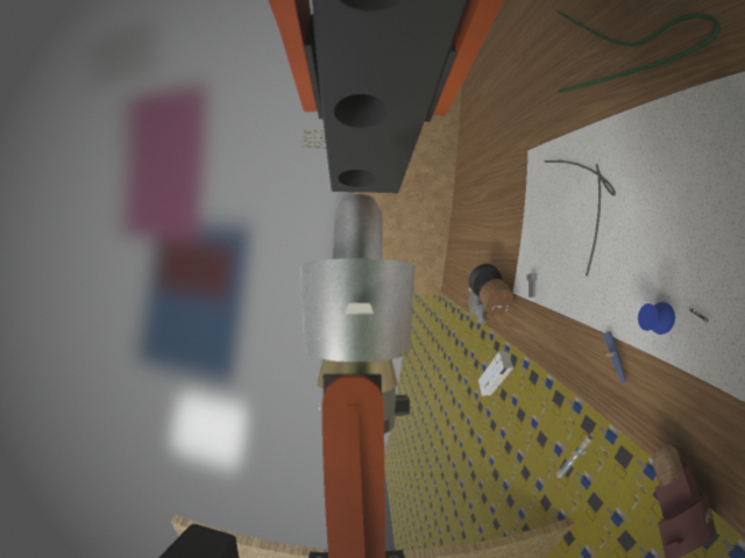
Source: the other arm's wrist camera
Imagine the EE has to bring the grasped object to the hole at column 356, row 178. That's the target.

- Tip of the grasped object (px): (358, 199)
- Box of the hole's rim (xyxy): [337, 169, 375, 187]
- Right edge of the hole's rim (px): (375, 179)
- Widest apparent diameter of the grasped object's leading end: 33 px
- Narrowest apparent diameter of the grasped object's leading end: 11 px
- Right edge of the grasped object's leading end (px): (374, 200)
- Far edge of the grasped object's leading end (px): (358, 205)
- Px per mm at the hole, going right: 2.0
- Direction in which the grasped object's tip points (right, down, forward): [0.00, -1.00, 0.08]

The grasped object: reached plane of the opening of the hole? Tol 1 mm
No
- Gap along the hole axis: 26.8 mm
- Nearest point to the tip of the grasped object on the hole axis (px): (355, 229)
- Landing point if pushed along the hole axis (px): (359, 139)

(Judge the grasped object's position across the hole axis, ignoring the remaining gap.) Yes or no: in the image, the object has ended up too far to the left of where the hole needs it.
No

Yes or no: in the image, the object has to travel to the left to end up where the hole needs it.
Yes

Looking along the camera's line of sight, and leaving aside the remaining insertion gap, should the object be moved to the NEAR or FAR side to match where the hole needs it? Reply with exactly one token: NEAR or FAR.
FAR

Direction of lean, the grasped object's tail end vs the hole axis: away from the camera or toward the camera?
Away
